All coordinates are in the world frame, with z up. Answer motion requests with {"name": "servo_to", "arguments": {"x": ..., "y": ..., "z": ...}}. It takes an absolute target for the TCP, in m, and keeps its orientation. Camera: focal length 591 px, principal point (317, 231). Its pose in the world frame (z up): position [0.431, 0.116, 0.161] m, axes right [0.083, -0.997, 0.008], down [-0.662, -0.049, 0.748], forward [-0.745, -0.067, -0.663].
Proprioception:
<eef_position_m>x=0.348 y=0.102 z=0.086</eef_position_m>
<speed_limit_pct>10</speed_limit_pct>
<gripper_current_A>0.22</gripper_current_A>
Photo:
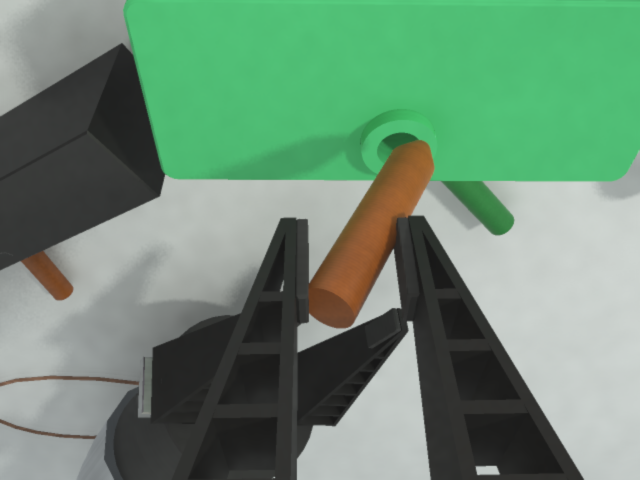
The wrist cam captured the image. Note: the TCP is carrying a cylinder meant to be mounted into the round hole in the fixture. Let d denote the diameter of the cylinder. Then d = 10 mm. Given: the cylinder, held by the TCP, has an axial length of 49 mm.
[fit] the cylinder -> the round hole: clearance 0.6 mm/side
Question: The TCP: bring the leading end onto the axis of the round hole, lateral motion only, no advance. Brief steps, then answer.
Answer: Now at x=0.348 y=0.102 z=0.086
Move by x=-0.011 y=0.002 z=0.000
x: 0.348 - 0.011 = 0.337
y: 0.102 + 0.002 = 0.104
z: 0.086 + 0.000 = 0.086
Answer: {"name": "servo_to", "arguments": {"x": 0.337, "y": 0.104, "z": 0.086}}
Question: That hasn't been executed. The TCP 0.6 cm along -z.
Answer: {"name": "servo_to", "arguments": {"x": 0.348, "y": 0.102, "z": 0.080}}
